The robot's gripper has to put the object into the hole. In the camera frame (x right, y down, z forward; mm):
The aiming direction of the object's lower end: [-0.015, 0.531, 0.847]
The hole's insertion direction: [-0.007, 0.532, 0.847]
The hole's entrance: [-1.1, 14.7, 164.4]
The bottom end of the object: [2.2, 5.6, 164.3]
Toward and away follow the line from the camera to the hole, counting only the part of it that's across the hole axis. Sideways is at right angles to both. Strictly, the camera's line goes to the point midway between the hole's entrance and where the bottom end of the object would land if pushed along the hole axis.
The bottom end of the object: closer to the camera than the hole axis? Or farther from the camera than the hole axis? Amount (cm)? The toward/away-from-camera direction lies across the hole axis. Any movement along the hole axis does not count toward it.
0.77 cm farther
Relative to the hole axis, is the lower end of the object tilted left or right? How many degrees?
0°
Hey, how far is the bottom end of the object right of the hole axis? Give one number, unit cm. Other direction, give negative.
0.31
